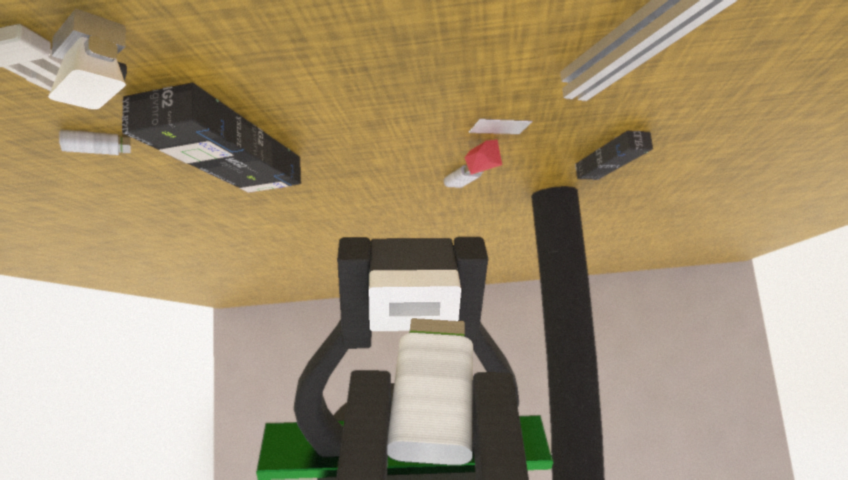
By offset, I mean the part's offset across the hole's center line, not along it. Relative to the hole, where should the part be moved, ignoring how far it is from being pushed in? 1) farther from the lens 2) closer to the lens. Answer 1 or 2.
1
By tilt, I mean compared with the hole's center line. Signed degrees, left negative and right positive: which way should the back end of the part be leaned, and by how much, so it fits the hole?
+8°
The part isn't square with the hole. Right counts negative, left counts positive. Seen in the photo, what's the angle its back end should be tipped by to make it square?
-8°
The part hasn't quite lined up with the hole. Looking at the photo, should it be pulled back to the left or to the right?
It should be pulled back to the left.
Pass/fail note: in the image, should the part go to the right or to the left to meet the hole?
To the left
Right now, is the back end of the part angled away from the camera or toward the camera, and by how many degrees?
Away from the camera, 7 degrees
